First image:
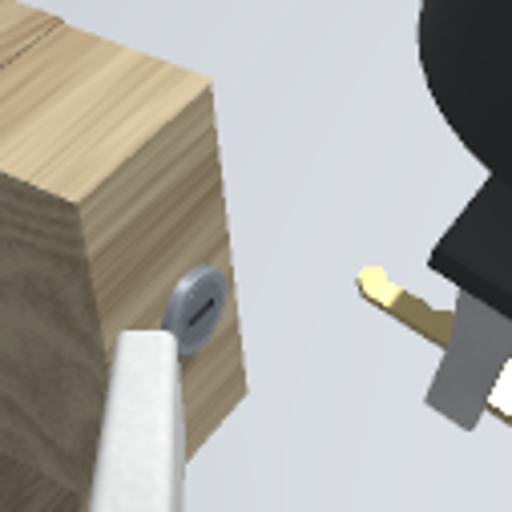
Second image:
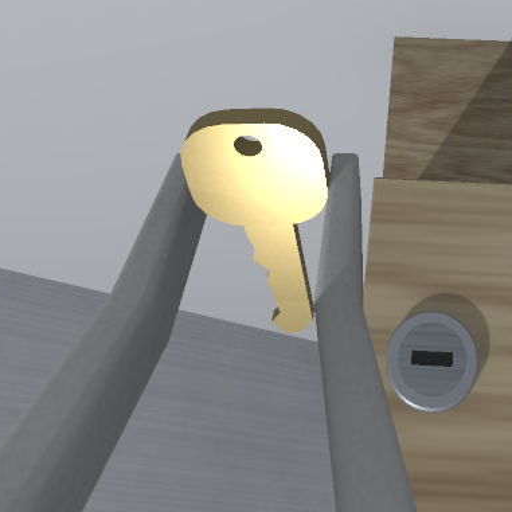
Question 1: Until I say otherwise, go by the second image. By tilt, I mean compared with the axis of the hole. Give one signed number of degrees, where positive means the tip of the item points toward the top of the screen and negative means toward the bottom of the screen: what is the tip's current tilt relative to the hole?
-20
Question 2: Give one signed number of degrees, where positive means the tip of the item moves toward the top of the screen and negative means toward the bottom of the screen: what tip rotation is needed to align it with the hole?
20
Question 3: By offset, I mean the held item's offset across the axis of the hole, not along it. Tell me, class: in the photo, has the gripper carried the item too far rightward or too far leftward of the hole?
It has carried it too far leftward.
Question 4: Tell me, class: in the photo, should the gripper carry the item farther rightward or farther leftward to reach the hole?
It should carry it farther rightward.
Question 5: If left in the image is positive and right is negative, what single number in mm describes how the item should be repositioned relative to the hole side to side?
-24.7 mm
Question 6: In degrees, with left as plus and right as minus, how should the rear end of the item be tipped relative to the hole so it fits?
-3°
